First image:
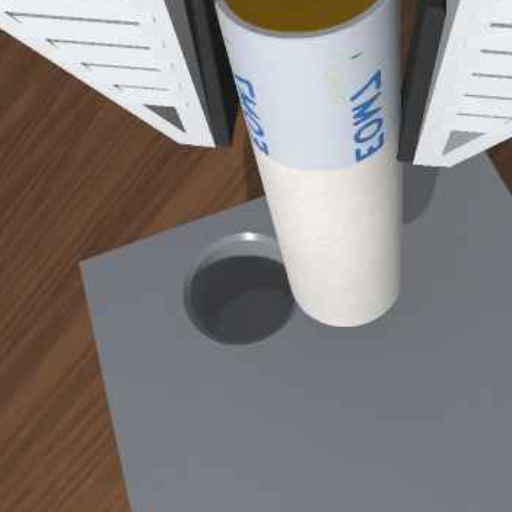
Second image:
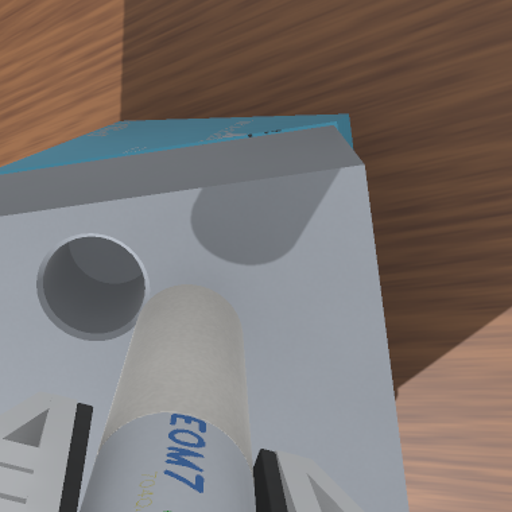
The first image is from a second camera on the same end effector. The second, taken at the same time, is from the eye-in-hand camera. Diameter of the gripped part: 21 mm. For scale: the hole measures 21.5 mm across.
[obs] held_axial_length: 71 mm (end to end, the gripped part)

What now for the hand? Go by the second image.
Swing the gripped part's back end 5° to the far side, pivoting on its leading end. Shift the gripped part 20.9 mm left and 0.6 mm to the near side. Then slide it straight in.
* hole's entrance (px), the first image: [242, 286]
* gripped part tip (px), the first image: [346, 275]
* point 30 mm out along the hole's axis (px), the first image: [211, 214]
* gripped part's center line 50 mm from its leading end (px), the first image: [321, 93]
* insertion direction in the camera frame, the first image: [0.08, 0.52, 0.85]
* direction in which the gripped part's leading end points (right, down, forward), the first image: [0.10, 0.59, 0.80]
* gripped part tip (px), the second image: [188, 336]
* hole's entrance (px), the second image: [92, 288]
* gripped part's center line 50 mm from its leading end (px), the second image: [169, 506]
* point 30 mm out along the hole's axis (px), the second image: [59, 366]
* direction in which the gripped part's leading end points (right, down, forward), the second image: [0.08, -0.10, 0.99]
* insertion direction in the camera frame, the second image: [0.08, -0.18, 0.98]
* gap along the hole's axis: 8.0 mm
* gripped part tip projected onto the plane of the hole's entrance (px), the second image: [190, 316]
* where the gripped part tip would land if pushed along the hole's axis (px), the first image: [348, 291]
